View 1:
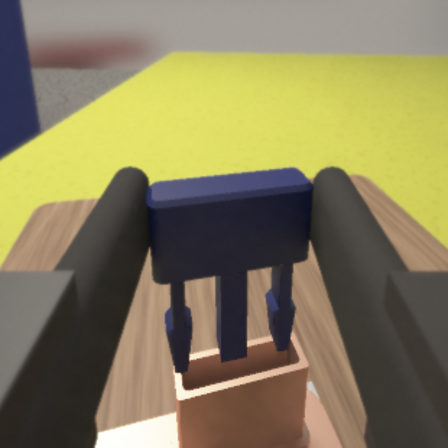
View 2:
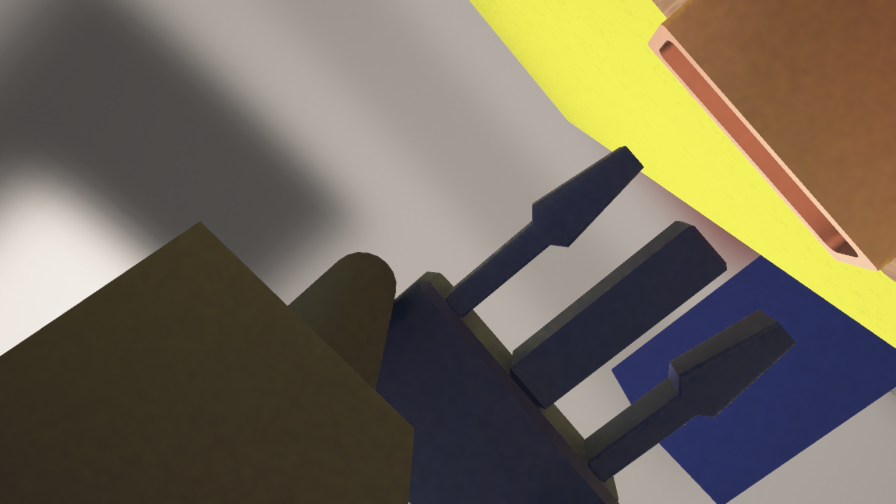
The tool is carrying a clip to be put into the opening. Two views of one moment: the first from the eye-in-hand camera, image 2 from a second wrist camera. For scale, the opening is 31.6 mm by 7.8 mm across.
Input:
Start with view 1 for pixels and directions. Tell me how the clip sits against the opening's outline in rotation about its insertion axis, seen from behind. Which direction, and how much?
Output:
Clockwise, 2 degrees
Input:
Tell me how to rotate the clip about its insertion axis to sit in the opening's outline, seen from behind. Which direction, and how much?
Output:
Counterclockwise, 2 degrees
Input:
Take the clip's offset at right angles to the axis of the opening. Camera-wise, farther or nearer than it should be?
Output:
Nearer
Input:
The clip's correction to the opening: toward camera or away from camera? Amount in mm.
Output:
Away from camera, 5.3 mm.
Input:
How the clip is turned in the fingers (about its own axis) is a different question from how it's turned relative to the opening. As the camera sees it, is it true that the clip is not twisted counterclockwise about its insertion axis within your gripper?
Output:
No
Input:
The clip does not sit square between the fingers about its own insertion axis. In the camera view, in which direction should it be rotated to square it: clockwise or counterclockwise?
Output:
Clockwise
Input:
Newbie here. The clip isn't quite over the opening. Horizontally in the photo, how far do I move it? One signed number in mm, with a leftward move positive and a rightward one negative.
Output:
-2.4 mm
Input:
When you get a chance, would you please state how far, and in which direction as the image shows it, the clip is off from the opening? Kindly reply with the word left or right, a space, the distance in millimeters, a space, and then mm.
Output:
left 2.4 mm
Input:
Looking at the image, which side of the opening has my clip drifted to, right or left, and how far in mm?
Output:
Left, 2.4 mm
